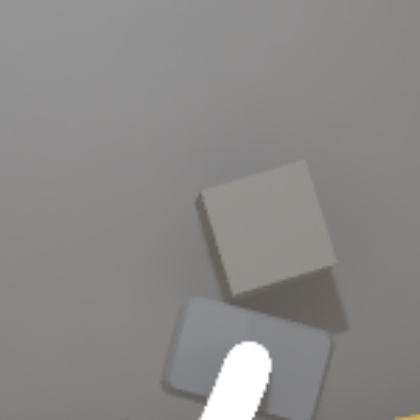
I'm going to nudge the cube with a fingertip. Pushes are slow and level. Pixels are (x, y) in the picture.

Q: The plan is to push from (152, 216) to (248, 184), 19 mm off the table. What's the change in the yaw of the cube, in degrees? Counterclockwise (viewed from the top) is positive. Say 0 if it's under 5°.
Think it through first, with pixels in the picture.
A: In the picture, it goes mostly right.
The center of mass is at (264, 232).
The push's line passes above the center of mass.
Pushing right, above the center of mass, turns it clockwise.
Answer: -22
